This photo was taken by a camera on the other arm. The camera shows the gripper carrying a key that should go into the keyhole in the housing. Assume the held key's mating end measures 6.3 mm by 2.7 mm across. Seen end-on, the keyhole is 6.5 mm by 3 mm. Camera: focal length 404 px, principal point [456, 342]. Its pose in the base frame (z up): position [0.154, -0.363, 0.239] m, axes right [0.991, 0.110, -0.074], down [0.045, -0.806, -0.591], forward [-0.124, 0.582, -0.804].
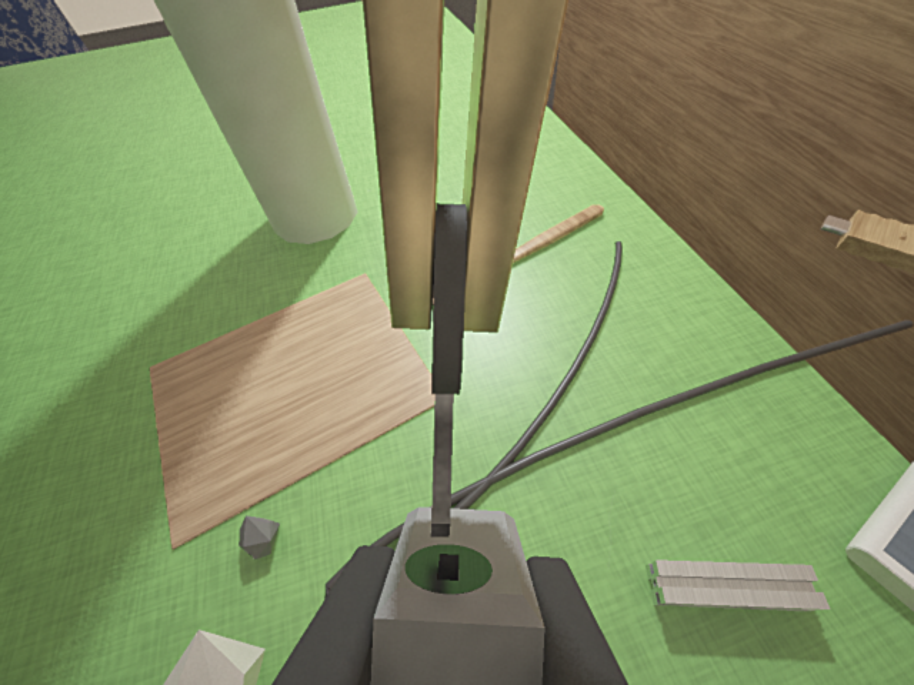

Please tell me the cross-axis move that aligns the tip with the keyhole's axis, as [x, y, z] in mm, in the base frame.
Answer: [2.0, -2.1, 2.9]

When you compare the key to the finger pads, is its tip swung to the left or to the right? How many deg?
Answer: 1° right

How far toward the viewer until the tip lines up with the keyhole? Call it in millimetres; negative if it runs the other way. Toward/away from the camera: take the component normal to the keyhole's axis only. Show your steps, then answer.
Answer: Tip at [440, 534], keyhole at [448, 566]
Gap along the axis ≈ 2.7 mm
Pushed straight in, it lands at [439, 552]
Its miss has a component of 14.3 px away from the viewer
Scale that way ≈ 3.75 px/mm
Offset = 14.3 / 3.75 = 3.8 mm
Answer: 3.8

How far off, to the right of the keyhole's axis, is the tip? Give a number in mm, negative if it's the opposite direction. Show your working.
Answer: Tip at [440, 534], keyhole at [448, 566]
Gap along the axis ≈ 2.7 mm
Pushed straight in, it lands at [439, 552]
Its miss has a component of 10.1 px to the left
Scale that way ≈ 6.87 px/mm
Offset = 10.1 / 6.87 = 1.5 mm
Answer: -1.5

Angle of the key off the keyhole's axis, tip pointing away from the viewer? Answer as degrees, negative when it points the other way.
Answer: 0

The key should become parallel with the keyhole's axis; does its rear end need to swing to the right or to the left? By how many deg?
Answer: 1° right

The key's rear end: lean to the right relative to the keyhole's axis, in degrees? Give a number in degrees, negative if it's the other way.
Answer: -1

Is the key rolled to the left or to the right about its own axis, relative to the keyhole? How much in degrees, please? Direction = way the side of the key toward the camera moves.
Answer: 4° right

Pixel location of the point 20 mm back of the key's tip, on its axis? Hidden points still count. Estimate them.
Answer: [443, 401]

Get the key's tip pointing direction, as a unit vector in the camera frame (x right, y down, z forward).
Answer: [-0.03, 1.00, 0.00]

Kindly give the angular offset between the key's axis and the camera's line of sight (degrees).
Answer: 64

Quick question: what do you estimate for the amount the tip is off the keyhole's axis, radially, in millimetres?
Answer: 4.1
